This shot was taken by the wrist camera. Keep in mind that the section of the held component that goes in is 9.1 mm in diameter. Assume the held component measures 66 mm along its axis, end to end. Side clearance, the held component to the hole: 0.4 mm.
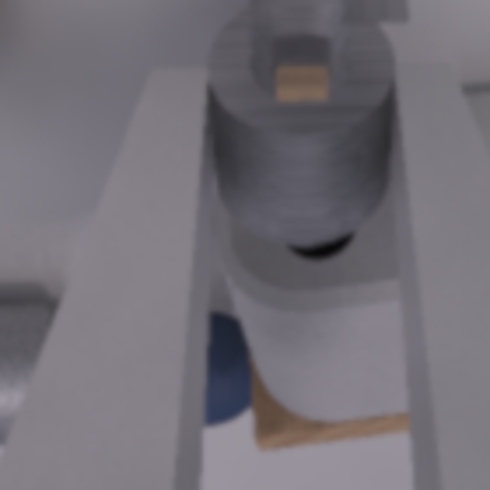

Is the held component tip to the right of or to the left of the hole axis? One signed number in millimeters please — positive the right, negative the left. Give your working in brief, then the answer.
Tip at (304, 230), hole at (319, 225)
Gap along the axis ≈ 2.6 mm
Pushed straight in, it lands at (306, 240)
Its miss has a component of 16.0 px to the left
Scale that way ≈ 7.64 px/mm
Offset = 16.0 / 7.64 = 2.1 mm
Answer: -2.1

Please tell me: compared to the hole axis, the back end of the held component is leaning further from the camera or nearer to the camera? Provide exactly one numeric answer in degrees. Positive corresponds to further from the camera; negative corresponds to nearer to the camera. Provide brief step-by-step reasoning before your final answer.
Tip at (304, 230)
30 mm back along its center line: (301, 72)
If it were straight, that would be at (272, 99)
The difference has a component of 20.8 px further from the camera
At about 7.24 px/mm, that's 20.8 / 7.24 = 2.9 mm
Its back end leans asin(2.9 / 30) = 6° that way, so its tip points nearer to the camera
Answer: 6

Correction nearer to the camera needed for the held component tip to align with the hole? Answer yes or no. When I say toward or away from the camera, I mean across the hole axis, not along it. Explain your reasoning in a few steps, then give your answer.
Tip at (304, 230), hole at (319, 225)
Gap along the axis ≈ 2.6 mm
Pushed straight in, it lands at (306, 240)
Its miss has a component of 11.1 px nearer to the camera
Scale that way ≈ 6.94 px/mm
Offset = 11.1 / 6.94 = 1.6 mm
Answer: No

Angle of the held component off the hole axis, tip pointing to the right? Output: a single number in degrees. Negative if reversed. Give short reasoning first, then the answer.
Tip at (304, 230)
30 mm back along its center line: (301, 72)
If it were straight, that would be at (272, 99)
The difference has a component of 35.2 px to the right
At about 8.77 px/mm, that's 35.2 / 8.77 = 4.0 mm
Its back end leans asin(4.0 / 30) = 8° that way, so its tip points to the left
Answer: -8

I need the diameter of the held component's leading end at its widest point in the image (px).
41

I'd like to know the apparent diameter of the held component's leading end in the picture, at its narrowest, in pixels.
35

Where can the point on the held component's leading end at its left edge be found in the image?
(283, 234)

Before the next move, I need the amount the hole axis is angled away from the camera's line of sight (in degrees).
29

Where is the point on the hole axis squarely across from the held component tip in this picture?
(317, 215)

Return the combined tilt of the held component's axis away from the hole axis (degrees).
9
